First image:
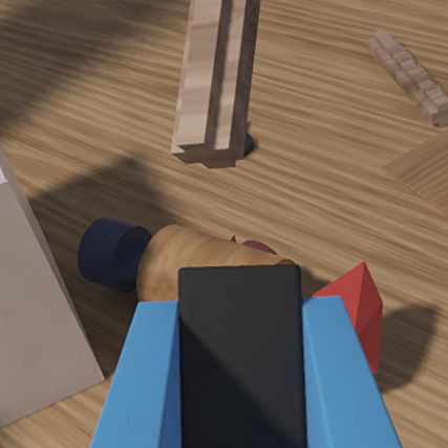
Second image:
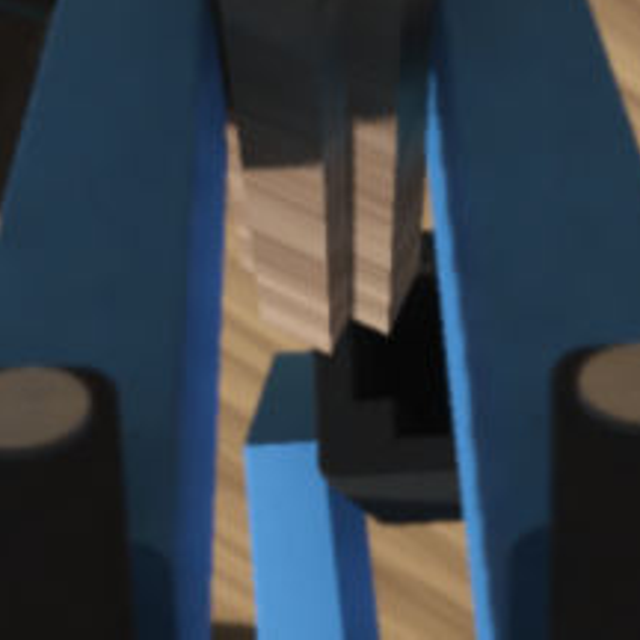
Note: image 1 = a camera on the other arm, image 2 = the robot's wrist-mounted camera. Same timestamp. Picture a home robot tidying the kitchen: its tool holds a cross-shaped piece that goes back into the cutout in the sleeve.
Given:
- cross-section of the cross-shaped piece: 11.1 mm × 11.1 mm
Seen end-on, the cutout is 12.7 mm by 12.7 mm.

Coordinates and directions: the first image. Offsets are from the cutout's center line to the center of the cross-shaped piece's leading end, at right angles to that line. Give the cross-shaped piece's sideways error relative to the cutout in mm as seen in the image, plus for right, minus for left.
-5 mm

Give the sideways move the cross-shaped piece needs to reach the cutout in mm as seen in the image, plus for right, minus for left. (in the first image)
+5 mm

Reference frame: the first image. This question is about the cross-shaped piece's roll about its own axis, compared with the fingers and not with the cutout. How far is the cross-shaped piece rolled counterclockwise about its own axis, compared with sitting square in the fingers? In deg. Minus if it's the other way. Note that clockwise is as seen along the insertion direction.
-27

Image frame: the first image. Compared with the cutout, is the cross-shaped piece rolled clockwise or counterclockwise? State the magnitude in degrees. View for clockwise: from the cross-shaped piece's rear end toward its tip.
Clockwise, 27 degrees

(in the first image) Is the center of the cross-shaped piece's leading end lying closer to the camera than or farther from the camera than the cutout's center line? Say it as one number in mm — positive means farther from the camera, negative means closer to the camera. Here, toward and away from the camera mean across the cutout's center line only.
3

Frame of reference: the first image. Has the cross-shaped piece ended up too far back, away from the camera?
Yes

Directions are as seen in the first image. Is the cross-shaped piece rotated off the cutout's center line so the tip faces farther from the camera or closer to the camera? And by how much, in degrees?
Closer, 4 degrees

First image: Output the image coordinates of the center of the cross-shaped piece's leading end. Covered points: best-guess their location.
(206, 156)

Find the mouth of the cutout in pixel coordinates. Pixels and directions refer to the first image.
(239, 274)

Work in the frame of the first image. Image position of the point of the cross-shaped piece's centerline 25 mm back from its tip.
(223, 22)

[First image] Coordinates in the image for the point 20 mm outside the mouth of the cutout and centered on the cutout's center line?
(235, 155)

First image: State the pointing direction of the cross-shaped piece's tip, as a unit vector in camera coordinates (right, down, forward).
[-0.10, 0.97, -0.22]

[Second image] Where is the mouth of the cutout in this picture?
(434, 350)

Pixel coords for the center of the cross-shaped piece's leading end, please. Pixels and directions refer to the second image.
(330, 266)

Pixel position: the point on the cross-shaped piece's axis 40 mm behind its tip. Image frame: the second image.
(323, 60)

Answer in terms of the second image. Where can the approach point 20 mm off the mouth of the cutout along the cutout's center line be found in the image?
(404, 302)

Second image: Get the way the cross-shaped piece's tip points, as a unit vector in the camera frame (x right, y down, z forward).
[-0.01, 0.44, 0.90]

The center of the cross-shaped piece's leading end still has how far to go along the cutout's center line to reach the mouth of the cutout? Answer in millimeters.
21 mm

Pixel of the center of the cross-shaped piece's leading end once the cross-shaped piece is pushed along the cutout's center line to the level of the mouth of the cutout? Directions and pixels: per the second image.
(369, 319)

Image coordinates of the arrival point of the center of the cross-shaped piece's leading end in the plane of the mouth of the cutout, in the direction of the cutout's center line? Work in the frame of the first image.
(209, 277)
